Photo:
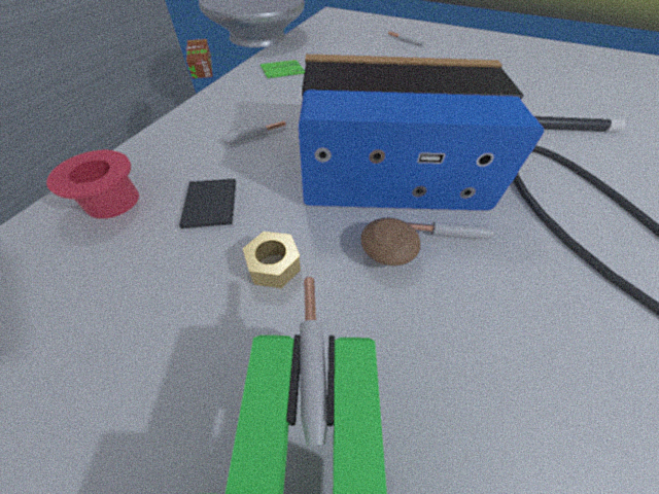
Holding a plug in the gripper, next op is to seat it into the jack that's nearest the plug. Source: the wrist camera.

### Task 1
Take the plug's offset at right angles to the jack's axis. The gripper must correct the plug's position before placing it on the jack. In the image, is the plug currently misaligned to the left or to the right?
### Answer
To the left
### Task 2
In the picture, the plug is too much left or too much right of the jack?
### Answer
Too much left
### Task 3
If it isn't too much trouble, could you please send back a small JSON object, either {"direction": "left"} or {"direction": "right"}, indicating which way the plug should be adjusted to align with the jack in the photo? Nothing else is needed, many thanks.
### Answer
{"direction": "right"}
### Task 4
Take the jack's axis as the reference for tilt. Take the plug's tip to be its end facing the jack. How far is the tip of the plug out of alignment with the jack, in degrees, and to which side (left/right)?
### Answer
6 degrees, left
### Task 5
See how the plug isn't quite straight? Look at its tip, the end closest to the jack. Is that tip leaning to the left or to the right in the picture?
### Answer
Left
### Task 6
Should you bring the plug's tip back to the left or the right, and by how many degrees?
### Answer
The right, 6°
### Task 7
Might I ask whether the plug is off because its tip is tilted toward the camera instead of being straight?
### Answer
Yes
